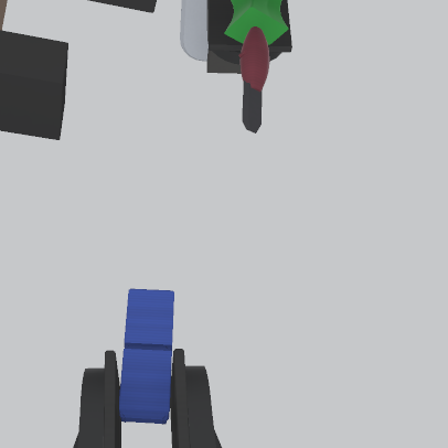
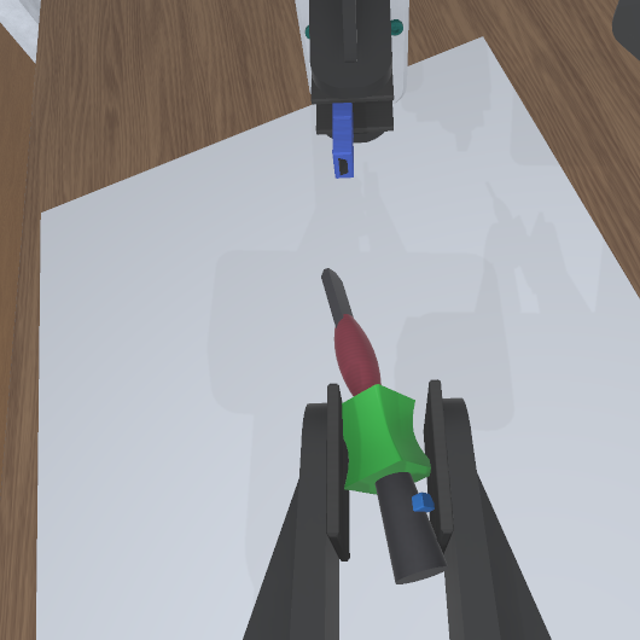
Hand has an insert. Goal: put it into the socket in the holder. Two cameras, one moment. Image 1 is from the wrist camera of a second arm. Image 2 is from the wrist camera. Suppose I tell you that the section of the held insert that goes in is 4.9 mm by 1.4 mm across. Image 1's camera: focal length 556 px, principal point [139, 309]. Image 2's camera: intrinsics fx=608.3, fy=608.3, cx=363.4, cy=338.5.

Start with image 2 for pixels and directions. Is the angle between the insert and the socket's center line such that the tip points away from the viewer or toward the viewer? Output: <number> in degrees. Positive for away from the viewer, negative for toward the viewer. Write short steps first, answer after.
If it were straight, the insert would be seen about 55° from end-on
It's seen about 53° from end-on
Its back end leans 55 - 53 = 2° toward the viewer, so its tip points away from the viewer
Answer: 2

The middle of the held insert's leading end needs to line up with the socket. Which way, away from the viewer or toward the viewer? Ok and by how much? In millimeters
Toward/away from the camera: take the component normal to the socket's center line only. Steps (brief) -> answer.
Image 2: tip at [330, 271], socket at [343, 166]
Image 1: tip at [252, 130], socket at [151, 294]
Let g be the gap along the axis, d the offset away from image 2's camera, and s the offset to the right in image 2
s ≈ -2.6 mm
In image 2 it looks 17.4 mm out along the axis: 0.71 g + 0.7 d + 0.01 s = 17.4
In image 1 it looks 20.1 mm across the axis (right is positive): -0.99 d - 0.11 s = 20.1
Solving: g = 44.3 mm, d = -20.0 mm
Answer: Away, 20.0 mm

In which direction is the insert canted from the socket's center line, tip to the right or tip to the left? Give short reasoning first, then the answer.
Tip at [330, 271]
50 mm back along its center line: [418, 564]
If it were straight, that would be at [328, 580]
The difference has a component of 89.8 px to the right
At about 7.52 px/mm, that's 89.8 / 7.52 = 11.9 mm
Its back end leans asin(11.9 / 50) = 14° that way, so its tip points to the left
Answer: Left

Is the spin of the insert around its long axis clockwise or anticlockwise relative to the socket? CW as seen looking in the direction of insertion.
Anticlockwise
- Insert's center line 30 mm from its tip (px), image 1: [256, 18]
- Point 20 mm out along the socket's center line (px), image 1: [156, 209]
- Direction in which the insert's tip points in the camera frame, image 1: [-0.08, 0.96, -0.25]
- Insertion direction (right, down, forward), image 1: [-0.06, 0.88, -0.48]
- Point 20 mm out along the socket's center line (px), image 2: [343, 234]
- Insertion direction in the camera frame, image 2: [-0.02, -0.88, 0.48]
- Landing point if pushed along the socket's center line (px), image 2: [331, 96]
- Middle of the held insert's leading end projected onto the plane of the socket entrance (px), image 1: [260, 302]
